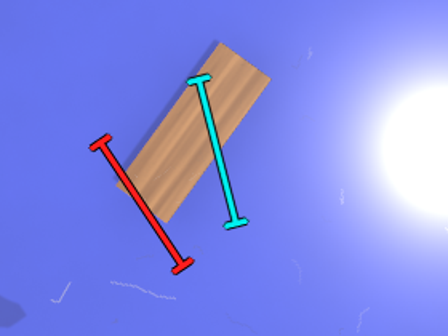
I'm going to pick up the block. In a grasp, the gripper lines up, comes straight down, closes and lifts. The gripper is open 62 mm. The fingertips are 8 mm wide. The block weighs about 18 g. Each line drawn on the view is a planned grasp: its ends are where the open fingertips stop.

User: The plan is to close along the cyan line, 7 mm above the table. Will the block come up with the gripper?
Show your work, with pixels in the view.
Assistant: Open fingertips: (198, 79) and (236, 223)
Way in: a finger hits the block at (192, 80).
Answer: No.
